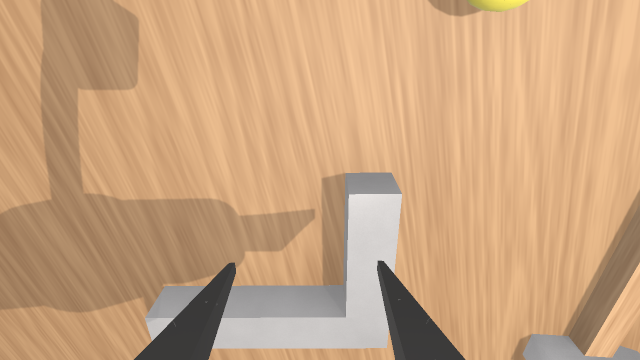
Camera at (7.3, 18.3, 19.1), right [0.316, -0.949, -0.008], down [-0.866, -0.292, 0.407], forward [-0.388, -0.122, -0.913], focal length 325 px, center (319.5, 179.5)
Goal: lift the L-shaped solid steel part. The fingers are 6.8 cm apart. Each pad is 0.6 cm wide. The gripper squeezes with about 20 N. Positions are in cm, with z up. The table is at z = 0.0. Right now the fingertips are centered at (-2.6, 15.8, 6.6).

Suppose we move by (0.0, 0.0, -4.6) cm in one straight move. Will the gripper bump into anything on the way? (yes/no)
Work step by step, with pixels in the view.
Path of the gripper's tip: (306, 265) to (309, 216)
Height above the table: 6.6 cm to 2.0 cm
After 3.6 cm, a finger hits the L-shaped solid steel part at (368, 221).
Answer: yes

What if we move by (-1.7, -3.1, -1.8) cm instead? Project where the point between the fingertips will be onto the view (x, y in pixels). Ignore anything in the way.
(351, 282)

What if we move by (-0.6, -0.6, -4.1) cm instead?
(316, 232)

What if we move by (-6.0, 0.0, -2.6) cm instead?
(279, 312)

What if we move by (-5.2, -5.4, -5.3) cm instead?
(360, 292)

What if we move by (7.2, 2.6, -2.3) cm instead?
(302, 94)

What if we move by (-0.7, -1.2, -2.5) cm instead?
(324, 252)
